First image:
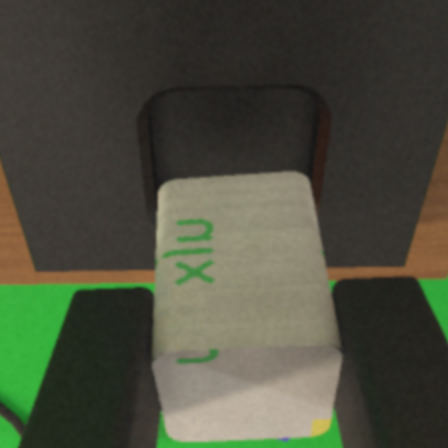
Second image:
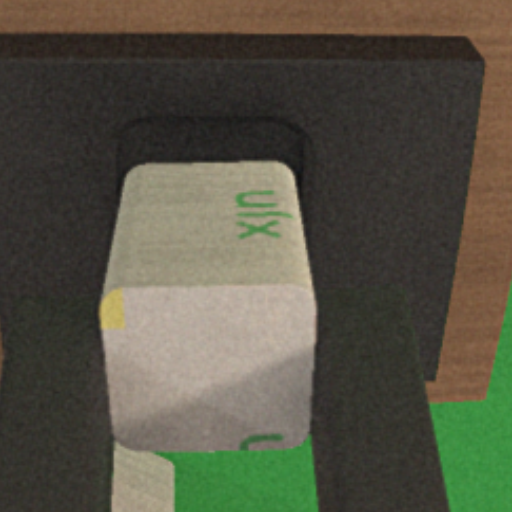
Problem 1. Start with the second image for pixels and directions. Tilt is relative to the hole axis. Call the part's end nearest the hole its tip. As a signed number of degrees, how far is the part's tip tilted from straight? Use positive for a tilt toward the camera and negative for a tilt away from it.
-3°

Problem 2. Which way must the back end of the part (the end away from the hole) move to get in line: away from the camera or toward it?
Away from the camera

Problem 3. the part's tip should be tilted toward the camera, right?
yes

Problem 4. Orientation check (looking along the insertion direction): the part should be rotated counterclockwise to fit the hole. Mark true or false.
False

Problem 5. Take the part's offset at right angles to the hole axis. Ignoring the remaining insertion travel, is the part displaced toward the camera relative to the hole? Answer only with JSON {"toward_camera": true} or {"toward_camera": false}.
{"toward_camera": true}
